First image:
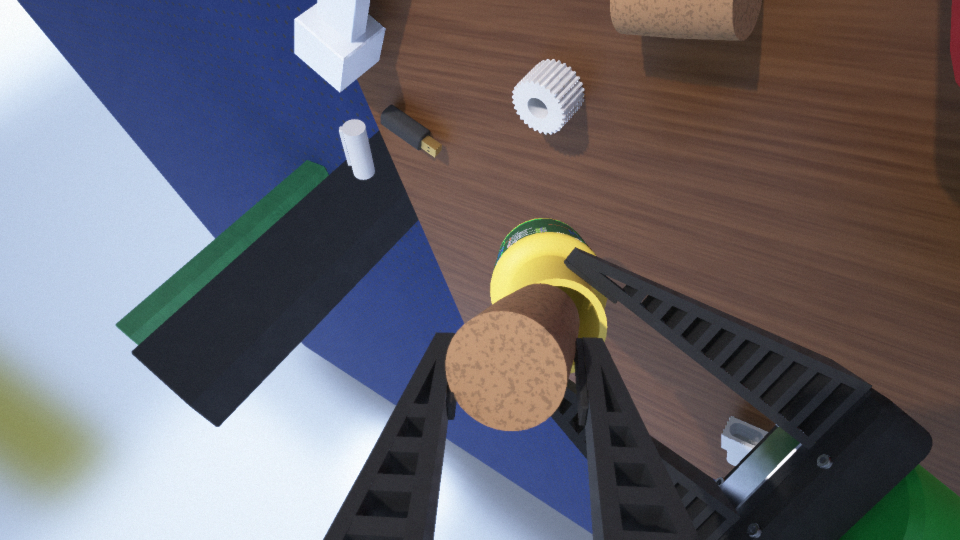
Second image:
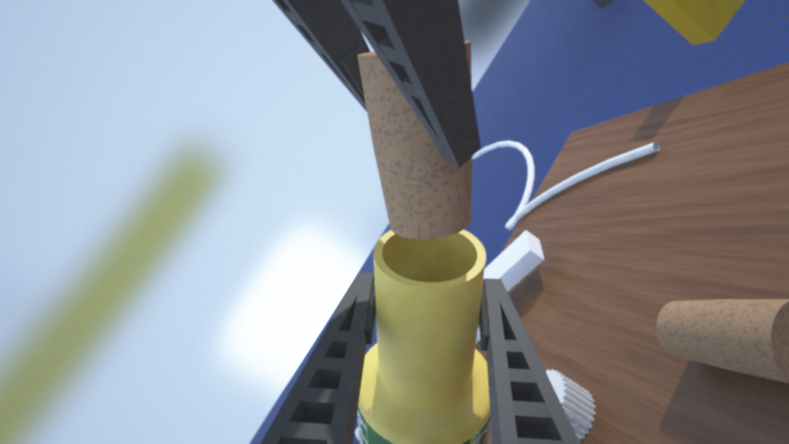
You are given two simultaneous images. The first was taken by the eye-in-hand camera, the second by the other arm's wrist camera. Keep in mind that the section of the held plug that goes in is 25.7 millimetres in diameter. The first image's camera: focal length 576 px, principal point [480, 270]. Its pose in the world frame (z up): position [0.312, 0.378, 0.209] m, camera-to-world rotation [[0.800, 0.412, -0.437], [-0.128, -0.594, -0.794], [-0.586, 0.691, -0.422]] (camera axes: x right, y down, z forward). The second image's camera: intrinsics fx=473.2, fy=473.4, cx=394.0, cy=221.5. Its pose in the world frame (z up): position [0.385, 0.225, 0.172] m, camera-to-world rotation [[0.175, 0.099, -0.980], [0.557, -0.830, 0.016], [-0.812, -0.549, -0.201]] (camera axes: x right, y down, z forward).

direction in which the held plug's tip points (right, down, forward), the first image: [0.28, -0.16, 0.95]
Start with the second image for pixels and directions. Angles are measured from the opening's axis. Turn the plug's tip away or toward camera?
away
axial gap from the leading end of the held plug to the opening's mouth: 5.7 mm
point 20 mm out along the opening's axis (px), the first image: [560, 348]
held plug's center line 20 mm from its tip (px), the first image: [527, 339]
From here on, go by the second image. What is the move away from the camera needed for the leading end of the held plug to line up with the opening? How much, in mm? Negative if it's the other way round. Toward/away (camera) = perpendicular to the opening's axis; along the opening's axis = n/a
-6.1
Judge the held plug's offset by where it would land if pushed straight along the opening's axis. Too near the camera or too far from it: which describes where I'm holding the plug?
Too far from it.
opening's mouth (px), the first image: [556, 327]
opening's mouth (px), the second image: [429, 251]
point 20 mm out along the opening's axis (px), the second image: [431, 186]
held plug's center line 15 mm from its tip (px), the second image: [425, 169]
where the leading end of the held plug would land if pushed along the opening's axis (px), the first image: [540, 315]
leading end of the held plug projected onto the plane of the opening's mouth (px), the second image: [429, 239]
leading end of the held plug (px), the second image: [430, 222]
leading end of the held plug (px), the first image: [541, 320]
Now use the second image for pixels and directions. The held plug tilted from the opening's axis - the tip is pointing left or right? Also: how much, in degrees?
7 degrees right
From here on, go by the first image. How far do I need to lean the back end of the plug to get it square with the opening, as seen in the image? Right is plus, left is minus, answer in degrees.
12°
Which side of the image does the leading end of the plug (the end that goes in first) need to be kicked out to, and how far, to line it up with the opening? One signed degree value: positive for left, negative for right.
12°
